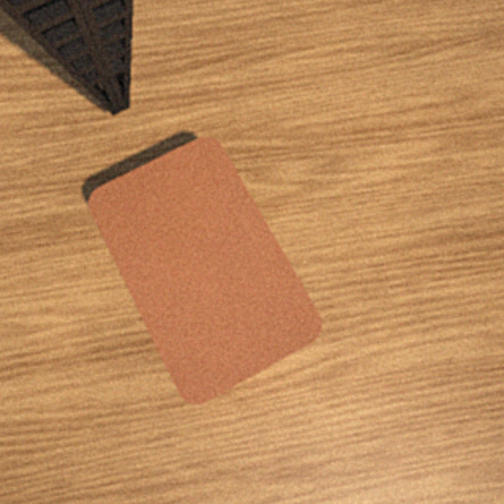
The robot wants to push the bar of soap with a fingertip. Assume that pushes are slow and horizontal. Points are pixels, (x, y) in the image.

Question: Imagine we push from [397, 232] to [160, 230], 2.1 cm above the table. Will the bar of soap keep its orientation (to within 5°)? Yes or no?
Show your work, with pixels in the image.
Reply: In the image, it goes mostly left.
The center of mass is at [202, 266].
The push's line passes above the center of mass.
Pushing left, above the center of mass, turns it counterclockwise.
Answer: No
